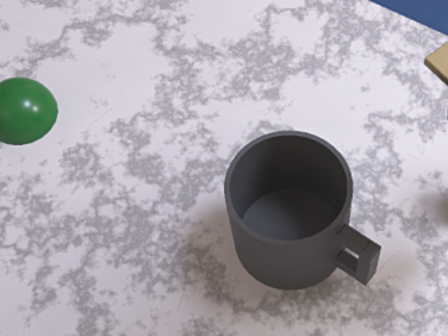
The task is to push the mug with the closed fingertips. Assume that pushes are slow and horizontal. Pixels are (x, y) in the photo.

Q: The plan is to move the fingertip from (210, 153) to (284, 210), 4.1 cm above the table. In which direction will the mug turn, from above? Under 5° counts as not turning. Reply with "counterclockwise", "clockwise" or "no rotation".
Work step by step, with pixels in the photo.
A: In the photo, it goes mostly right.
The center of mass is at (296, 222). Projected to the push's height, it's at (296, 217).
The push's line passes through the center of mass.
Pushing right, through the center of mass, slides it with almost no turn.
Answer: no rotation
